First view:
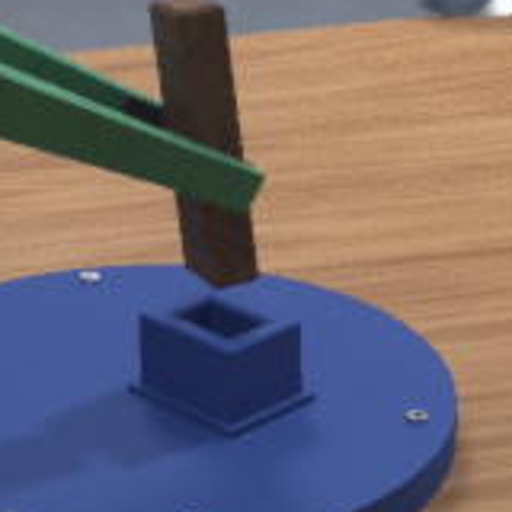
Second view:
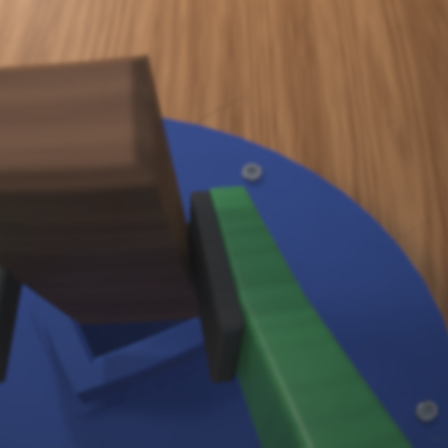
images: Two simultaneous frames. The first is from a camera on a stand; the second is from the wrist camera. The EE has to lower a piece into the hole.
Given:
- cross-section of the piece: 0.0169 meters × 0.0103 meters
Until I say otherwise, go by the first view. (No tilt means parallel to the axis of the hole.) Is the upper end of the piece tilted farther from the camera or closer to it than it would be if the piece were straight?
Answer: farther
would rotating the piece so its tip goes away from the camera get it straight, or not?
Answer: yes
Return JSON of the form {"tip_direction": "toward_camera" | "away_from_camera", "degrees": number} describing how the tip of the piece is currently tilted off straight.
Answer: {"tip_direction": "toward_camera", "degrees": 5.9}
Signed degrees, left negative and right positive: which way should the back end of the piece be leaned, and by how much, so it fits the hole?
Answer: +6.0°
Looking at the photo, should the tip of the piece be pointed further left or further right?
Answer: It should be pointed further left.
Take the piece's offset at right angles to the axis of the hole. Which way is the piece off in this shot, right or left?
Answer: It's off to the right.
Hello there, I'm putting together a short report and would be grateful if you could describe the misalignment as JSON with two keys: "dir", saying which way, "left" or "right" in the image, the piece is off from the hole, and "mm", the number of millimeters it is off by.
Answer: {"dir": "right", "mm": 1}
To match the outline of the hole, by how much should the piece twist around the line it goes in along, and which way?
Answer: Anticlockwise, 23.0°.
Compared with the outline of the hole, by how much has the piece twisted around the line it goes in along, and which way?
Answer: Clockwise, 23.0°.
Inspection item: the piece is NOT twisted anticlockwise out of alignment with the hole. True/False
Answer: True
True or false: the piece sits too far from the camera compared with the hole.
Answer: False
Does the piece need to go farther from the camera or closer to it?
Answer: Farther from the camera, by 1 mm.
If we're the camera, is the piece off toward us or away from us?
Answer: toward us
